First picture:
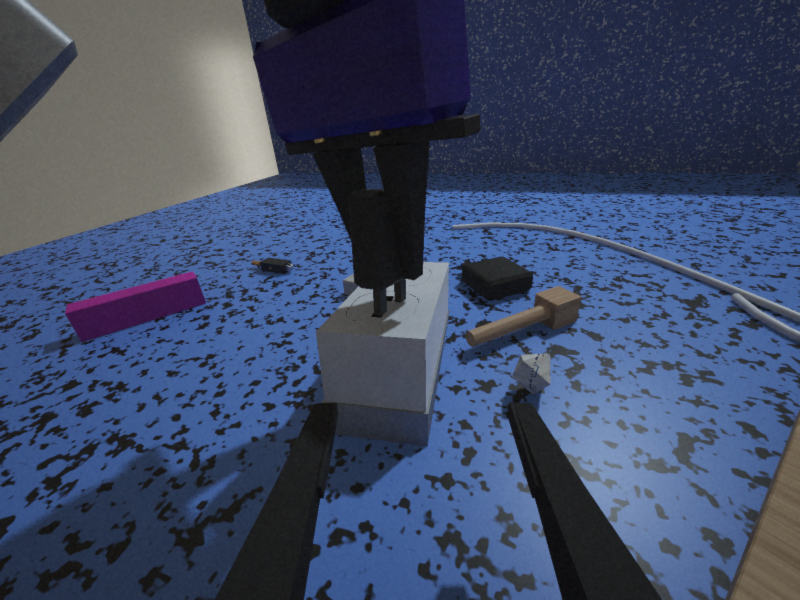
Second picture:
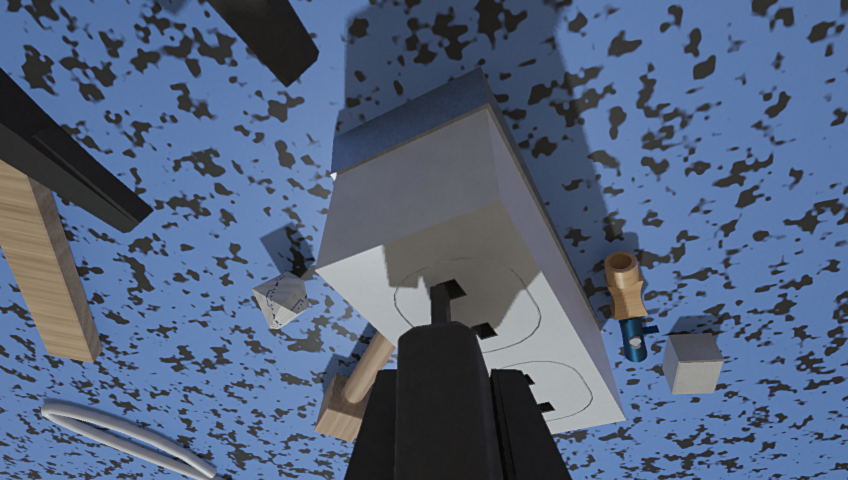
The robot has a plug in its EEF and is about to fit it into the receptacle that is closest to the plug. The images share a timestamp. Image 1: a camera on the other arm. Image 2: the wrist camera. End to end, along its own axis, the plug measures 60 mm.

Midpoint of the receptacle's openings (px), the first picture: (383, 305)
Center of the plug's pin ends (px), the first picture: (391, 307)
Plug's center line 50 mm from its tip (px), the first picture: (387, 209)
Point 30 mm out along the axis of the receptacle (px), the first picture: (380, 251)
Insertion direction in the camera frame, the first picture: [0.03, 0.93, 0.37]
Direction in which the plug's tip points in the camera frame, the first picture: [0.02, 0.95, 0.31]
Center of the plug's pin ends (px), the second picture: (448, 313)
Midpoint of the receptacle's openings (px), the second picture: (468, 311)
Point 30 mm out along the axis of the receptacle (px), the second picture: (475, 415)
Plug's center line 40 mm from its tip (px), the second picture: (457, 464)
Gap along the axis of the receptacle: 0.9 mm
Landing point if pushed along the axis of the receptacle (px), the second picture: (448, 310)
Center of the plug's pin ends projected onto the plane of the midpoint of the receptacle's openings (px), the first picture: (391, 308)

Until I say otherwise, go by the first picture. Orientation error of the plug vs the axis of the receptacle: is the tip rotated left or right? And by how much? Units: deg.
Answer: Left, 1 degree

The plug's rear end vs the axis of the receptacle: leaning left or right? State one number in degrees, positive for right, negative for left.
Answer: 1

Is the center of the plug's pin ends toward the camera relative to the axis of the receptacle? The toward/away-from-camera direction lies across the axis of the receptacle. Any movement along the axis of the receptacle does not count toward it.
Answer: Yes

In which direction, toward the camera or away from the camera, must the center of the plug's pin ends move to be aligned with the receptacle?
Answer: Away

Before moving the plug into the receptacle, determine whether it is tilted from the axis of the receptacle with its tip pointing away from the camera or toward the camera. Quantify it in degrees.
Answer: Toward, 3 degrees

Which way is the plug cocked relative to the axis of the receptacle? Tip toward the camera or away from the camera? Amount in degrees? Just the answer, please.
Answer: Toward, 3 degrees

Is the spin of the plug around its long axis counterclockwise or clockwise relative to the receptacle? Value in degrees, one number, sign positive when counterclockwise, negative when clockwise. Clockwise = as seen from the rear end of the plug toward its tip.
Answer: -15

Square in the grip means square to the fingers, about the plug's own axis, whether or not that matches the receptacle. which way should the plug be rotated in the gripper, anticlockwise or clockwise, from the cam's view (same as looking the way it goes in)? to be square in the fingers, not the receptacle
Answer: clockwise

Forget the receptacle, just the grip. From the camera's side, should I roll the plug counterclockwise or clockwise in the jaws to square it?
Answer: clockwise

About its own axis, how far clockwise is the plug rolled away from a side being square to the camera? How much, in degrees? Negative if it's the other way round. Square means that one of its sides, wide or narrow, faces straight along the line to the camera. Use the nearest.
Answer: 29

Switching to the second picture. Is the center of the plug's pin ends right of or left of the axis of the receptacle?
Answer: Left

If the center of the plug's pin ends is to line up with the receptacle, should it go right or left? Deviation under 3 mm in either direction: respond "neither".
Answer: Right

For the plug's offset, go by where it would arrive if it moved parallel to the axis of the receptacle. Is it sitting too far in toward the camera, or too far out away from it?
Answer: Too far in toward the camera

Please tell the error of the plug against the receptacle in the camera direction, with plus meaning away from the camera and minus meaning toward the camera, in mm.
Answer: -0.8 mm
